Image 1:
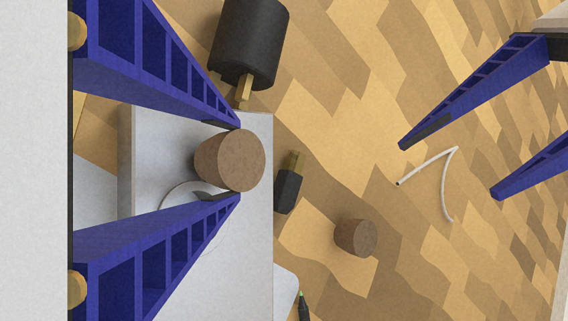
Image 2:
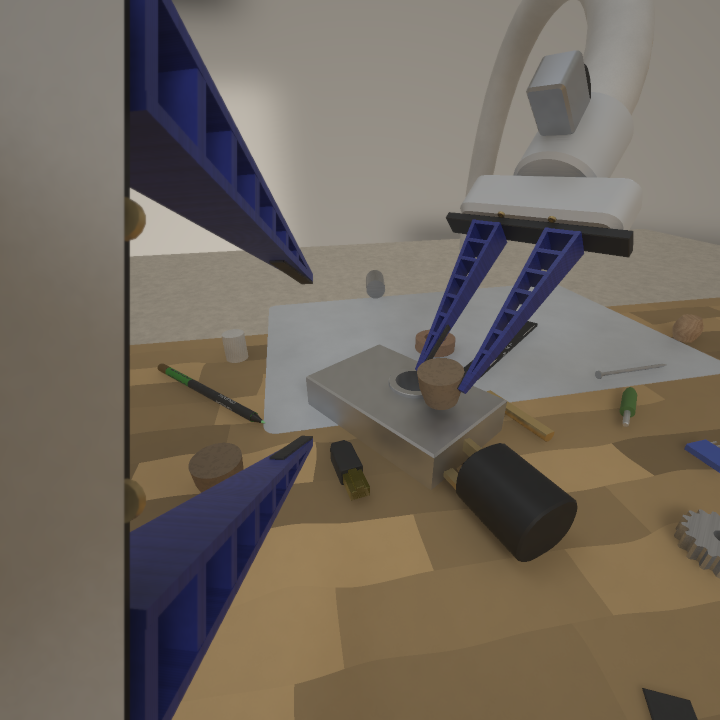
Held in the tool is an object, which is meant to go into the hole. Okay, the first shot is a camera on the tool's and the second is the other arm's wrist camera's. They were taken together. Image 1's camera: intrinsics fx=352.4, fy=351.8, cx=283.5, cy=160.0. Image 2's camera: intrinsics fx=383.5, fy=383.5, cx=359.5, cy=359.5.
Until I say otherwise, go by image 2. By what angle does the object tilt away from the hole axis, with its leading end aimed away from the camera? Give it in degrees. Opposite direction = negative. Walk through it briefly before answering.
If it were straight, the object would be seen about 56° from end-on
It's seen about 49° from end-on
Its tail end leans 56 - 49 = 7° toward the camera, so its leading end points away from the camera
Answer: 7

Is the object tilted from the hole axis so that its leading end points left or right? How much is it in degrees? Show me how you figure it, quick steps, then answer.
Leading end at (441, 398)
20 mm back along its center line: (440, 374)
If it were straight, that would be at (443, 372)
The difference has a component of 3.1 px left
At about 1.62 px/mm, that's 3.1 / 1.62 = 1.9 mm
Its tail end leans asin(1.9 / 20) = 5° that way, so its leading end points right
Answer: 5 deg right

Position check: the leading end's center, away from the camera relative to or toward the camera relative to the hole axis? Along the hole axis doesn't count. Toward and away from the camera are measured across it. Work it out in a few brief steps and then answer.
Image 2: leading end at (441, 398), hole at (415, 380)
Image 1: leading end at (212, 160), hole at (196, 219)
Let g be the gap along the axis, d the offset away from image 2's camera, and s the offset to the right in image 2
s ≈ 18.5 mm
In image 2 it looks -10.9 mm out along the axis: 0.85 g + 0.52 d - 0.02 s = -10.9
In image 1 it looks -29.6 mm across the axis (down is positive): 0.84 d - 0.54 s = -29.6
Solving: g = 1.9 mm, d = -23.3 mm
Answer: toward

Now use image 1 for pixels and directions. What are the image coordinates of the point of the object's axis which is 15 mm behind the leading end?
(231, 160)

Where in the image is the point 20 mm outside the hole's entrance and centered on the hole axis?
(215, 224)

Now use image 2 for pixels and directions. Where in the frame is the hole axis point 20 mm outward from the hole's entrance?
(416, 356)

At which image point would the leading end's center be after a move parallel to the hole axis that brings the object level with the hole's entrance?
(440, 401)

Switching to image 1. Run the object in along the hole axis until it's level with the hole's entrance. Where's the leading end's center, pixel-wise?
(210, 160)

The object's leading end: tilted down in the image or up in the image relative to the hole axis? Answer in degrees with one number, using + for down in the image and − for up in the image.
1
